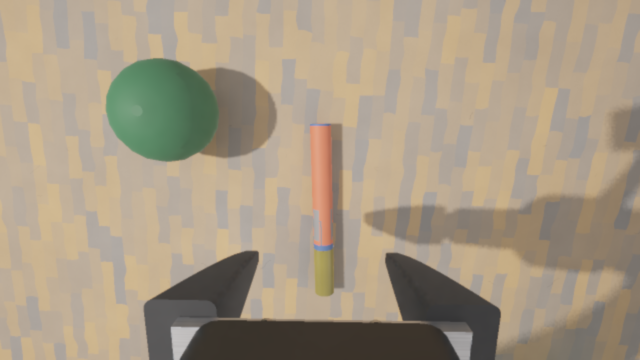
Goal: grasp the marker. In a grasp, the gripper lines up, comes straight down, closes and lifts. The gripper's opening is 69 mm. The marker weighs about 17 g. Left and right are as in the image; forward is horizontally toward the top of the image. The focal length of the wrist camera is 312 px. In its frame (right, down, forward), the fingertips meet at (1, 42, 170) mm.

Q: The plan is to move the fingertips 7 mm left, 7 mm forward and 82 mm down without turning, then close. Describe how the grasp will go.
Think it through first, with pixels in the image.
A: Open fingertips: (270, 203) and (356, 204)
Their height above the table: 8 mm
Way in: clear.
The fingers overlap it by 8 mm from their tips.
Width at the pads: 15 mm
Once gripped, the pads press on it about 5° from head-on.
Weight: about 17 g
Center of mass: (322, 212), 7 mm horizontally from the middle of where it's gripped
The pads can hold that.
Answer: It's held firmly, and lifts cleanly.

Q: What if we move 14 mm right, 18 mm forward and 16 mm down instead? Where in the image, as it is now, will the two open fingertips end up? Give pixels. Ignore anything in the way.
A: (286, 215) and (404, 217)

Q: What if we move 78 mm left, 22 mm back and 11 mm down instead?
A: (134, 282) and (248, 284)

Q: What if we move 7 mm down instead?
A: (261, 250) and (382, 252)

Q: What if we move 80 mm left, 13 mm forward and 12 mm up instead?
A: (95, 241) and (231, 243)

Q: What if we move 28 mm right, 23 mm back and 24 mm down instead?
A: (311, 274) and (420, 275)

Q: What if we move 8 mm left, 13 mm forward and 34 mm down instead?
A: (255, 214) and (362, 215)

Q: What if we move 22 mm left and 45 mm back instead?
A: (223, 329) and (342, 331)
